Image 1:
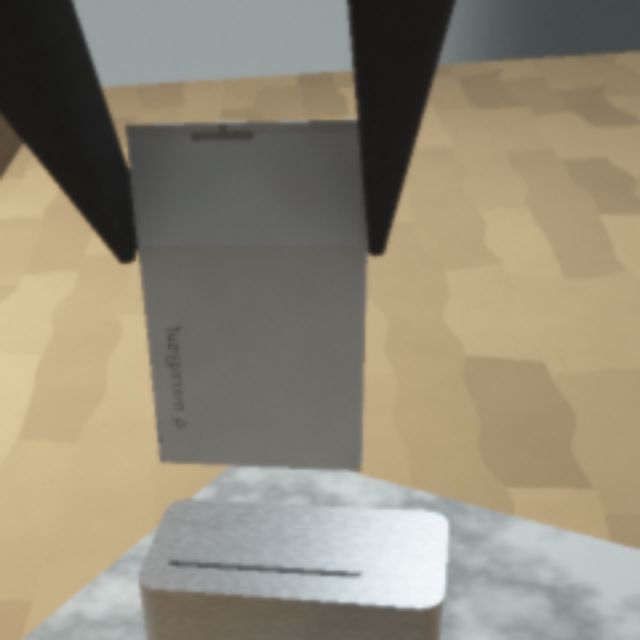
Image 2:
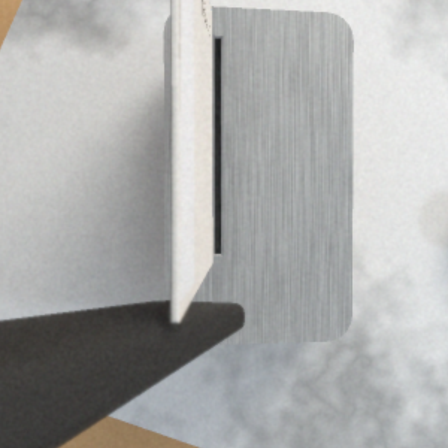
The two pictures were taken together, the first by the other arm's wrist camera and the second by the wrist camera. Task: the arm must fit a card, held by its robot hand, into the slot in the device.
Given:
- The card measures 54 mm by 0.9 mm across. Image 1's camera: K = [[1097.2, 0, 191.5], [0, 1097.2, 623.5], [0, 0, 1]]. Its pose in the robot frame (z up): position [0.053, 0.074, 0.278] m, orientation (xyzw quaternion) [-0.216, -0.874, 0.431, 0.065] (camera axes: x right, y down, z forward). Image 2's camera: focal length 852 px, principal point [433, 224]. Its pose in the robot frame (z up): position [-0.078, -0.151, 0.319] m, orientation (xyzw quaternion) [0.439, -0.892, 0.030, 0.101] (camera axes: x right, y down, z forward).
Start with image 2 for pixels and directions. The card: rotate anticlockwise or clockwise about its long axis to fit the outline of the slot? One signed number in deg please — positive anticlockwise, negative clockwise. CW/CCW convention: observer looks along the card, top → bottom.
0
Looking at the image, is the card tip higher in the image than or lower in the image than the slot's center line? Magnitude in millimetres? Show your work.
Bottom at [210, 138], slot at [217, 146]
Gap along the axis ≈ 33.5 mm
Pushed straight in, it lands at [216, 146]
Its miss has a component of 0.2 px toward the bottom of the picture
Scale that way ≈ 3.96 px/mm
Offset = 0.2 / 3.96 = 0.1 mm
Answer: Lower, 0.1 mm
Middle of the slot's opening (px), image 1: [263, 568]
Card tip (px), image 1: [259, 466]
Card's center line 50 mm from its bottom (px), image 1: [251, 283]
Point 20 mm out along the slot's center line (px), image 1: [260, 509]
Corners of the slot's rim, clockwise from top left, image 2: [214, 40], [220, 40], [220, 251], [214, 251]
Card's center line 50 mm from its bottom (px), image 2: [194, 118]
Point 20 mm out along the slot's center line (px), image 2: [214, 141]
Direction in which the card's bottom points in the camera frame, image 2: [-0.21, -0.04, 0.98]
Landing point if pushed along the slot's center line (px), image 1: [263, 569]
